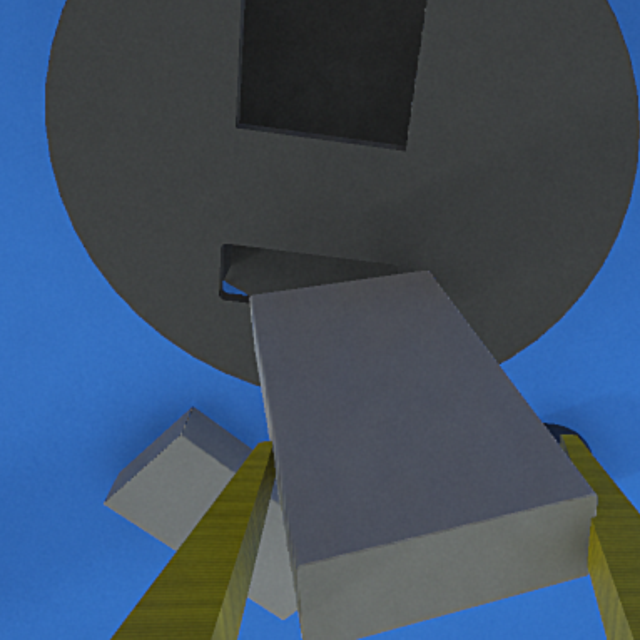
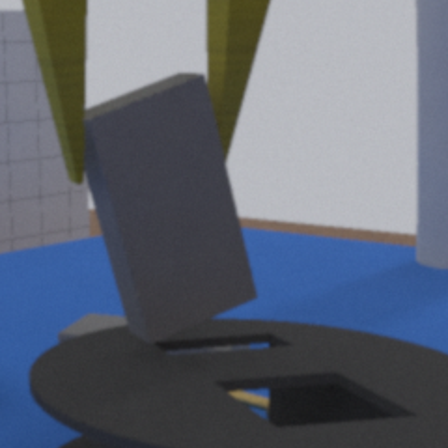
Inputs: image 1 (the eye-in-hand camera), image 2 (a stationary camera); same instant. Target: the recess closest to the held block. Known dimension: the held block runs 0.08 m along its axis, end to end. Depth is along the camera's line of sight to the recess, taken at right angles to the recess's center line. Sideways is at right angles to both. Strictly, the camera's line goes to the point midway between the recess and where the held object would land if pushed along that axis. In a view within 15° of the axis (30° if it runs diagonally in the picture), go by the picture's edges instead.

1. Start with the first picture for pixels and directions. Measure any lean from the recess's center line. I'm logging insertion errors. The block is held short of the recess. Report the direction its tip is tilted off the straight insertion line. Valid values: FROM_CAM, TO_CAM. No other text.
FROM_CAM
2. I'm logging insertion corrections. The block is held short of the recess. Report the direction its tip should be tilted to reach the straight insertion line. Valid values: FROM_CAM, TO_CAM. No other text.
TO_CAM
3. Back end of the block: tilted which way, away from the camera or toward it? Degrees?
Toward the camera, 8.0°
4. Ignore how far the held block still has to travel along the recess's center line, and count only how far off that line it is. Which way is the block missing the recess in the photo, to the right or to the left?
It's missing it to the right.
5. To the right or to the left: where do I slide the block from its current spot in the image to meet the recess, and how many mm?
To the left, 10 mm
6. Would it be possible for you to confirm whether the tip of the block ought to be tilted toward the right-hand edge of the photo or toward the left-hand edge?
It ought to be tilted toward the right-hand edge.
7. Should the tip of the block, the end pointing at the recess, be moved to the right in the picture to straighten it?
Yes
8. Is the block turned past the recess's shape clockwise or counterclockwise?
counterclockwise
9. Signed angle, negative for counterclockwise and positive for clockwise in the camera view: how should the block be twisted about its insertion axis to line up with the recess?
8.9°
